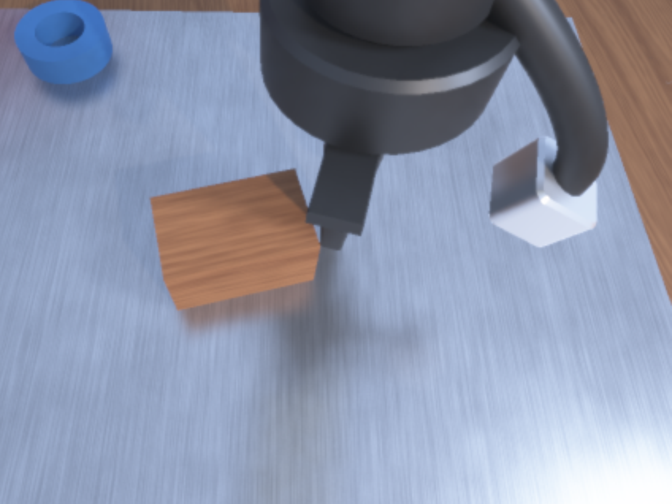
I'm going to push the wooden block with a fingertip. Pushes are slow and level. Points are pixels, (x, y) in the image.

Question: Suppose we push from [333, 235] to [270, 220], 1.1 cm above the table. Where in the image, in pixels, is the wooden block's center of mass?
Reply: [235, 240]

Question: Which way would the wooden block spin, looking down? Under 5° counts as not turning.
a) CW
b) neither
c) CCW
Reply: c
